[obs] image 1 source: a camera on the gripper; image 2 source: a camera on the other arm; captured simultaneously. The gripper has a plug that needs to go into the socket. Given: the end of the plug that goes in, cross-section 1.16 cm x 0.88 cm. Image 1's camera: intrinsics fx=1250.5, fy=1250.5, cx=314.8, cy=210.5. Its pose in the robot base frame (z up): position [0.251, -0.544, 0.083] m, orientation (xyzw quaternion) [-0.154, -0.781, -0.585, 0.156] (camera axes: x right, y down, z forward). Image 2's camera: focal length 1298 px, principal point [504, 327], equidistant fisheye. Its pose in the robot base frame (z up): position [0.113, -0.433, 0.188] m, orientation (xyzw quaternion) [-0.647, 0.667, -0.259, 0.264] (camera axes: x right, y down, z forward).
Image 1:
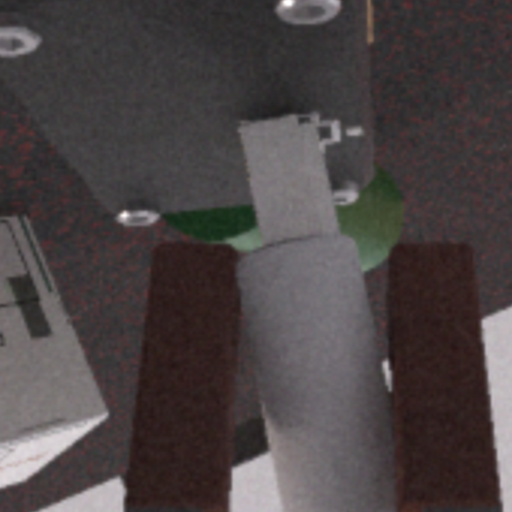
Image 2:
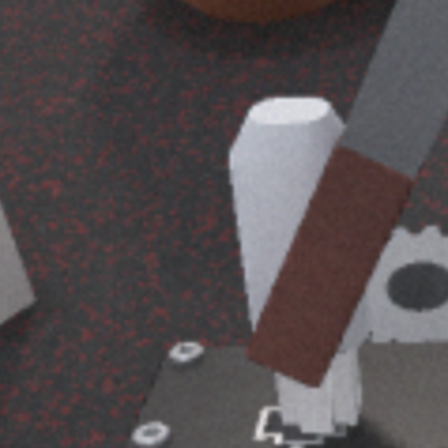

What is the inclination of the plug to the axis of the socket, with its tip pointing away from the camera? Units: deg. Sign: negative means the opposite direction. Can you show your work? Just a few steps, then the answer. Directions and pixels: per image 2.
Tip at [322, 412]
50 mm back along its center line: [289, 118]
If it were straight, that would be at [293, 103]
The difference has a component of 12.0 px closer to the camera
At about 2.02 px/mm, that's 12.0 / 2.02 = 5.9 mm
Its back end leans asin(5.9 / 50) = 7° that way, so its tip points farther from the camera
Final answer: 7

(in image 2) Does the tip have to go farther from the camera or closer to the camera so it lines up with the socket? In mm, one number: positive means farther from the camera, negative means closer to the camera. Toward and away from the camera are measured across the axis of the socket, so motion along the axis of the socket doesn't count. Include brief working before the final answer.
Image 2: tip at [322, 412], socket at [303, 422]
Image 1: tip at [269, 136], socket at [283, 136]
Let g be the gap along the axis, d the offset away from image 2's camera, and s the offset to the right in image 2
s ≈ 3.2 mm
In image 2 it looks 1.2 mm out along the axis: 0.87 g + 0.5 d = 1.2
In image 1 it looks -1.7 mm across the axis (right is positive): -0.98 d - 0.22 s = -1.7
Solving: g = 0.8 mm, d = 1.0 mm
Final answer: -1.0

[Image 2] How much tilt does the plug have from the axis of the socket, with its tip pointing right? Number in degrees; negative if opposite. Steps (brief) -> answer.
Tip at [322, 412]
50 mm back along its center line: [289, 118]
If it were straight, that would be at [293, 103]
The difference has a component of 5.4 px left
At about 7.19 px/mm, that's 5.4 / 7.19 = 0.8 mm
Its back end leans asin(0.8 / 50) = 1° that way, so its tip points right
Final answer: 1

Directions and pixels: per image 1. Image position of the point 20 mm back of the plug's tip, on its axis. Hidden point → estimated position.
[303, 298]

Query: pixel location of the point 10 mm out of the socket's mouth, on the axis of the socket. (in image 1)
[290, 216]

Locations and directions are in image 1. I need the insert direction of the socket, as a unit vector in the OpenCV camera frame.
[-0.09, -0.96, 0.27]

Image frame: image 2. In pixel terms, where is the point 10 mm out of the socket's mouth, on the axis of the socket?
[296, 365]

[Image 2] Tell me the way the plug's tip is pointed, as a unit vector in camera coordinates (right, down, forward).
[0.02, 0.84, 0.55]

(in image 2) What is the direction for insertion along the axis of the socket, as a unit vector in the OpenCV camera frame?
[0.02, 0.89, 0.45]

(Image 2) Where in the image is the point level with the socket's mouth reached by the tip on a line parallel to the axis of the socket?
[323, 416]

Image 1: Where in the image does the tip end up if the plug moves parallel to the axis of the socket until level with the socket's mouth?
[268, 129]

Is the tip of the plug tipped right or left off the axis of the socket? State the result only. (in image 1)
left

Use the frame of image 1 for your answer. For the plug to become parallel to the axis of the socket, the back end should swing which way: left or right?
left
